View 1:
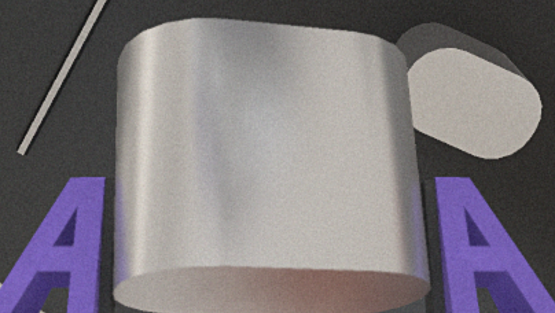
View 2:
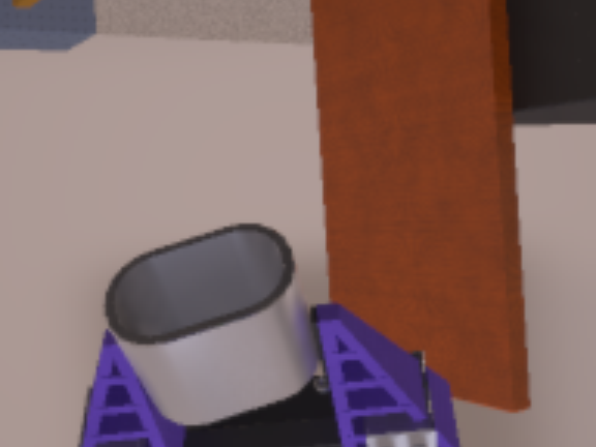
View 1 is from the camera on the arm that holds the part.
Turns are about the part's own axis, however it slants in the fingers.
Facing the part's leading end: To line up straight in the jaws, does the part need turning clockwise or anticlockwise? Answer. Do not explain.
clockwise

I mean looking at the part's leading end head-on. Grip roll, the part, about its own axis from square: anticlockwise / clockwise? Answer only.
anticlockwise

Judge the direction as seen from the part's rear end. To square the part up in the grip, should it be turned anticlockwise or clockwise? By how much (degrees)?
12.7 degrees anticlockwise
